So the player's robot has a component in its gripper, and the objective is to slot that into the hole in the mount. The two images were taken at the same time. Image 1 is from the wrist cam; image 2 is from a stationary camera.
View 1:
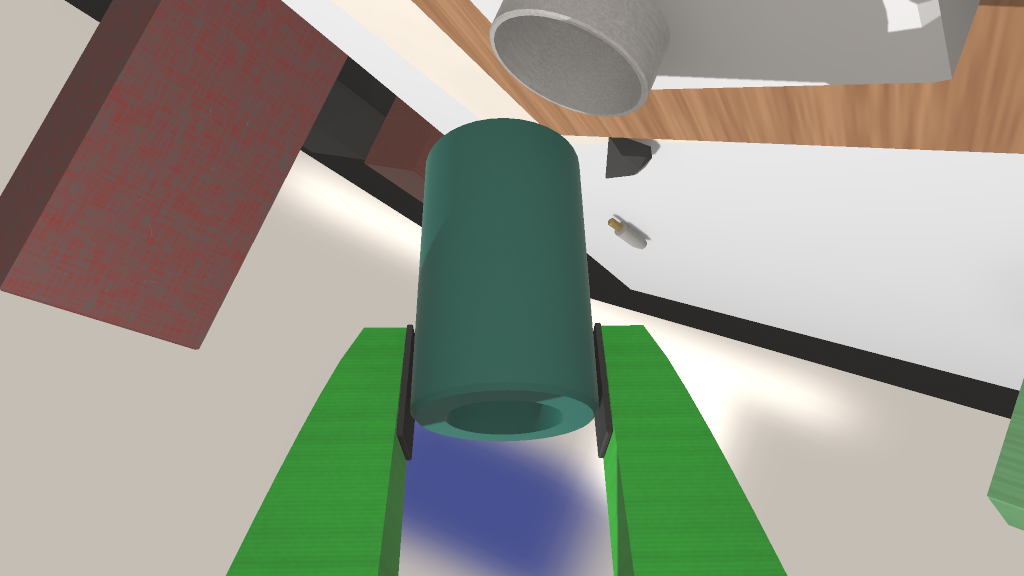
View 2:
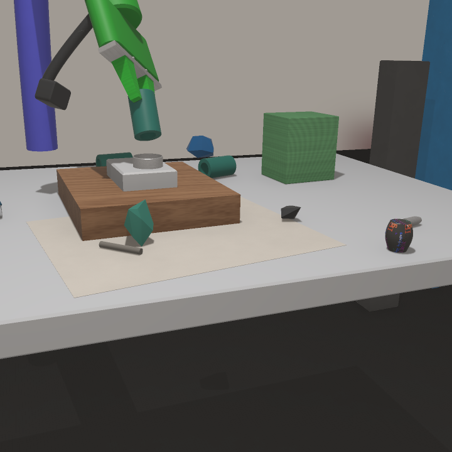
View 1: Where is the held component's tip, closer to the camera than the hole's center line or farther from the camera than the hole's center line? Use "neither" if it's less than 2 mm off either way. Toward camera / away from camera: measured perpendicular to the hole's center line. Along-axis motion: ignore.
farther
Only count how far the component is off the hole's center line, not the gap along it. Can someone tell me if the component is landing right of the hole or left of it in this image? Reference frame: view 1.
It's landing left of it.
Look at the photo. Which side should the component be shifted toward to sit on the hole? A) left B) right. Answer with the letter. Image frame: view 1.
B
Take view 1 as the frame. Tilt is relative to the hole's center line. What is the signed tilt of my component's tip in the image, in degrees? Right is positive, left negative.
-20°
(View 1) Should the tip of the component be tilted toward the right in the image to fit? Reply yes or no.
yes
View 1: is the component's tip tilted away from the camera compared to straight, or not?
yes
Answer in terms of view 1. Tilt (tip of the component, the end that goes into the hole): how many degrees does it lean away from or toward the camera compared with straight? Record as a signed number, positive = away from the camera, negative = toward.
24°
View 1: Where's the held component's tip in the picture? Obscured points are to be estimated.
x=502, y=172
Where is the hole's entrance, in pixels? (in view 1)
x=566, y=69
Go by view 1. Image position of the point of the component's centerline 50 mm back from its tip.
x=504, y=414
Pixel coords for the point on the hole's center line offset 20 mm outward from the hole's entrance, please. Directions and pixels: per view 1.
x=527, y=156
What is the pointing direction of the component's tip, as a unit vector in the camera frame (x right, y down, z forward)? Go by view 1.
[-0.01, -0.88, 0.47]
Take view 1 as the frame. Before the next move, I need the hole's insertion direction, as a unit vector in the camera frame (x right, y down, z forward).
[0.40, -0.91, 0.13]
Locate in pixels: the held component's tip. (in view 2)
x=148, y=135
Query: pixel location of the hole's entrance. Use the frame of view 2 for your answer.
x=147, y=156
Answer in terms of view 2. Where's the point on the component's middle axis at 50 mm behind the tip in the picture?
x=141, y=95
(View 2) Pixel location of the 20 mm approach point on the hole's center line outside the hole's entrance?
x=147, y=138
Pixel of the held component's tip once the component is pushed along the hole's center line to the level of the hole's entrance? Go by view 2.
x=148, y=156
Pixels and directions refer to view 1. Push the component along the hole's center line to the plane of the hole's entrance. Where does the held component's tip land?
x=549, y=70
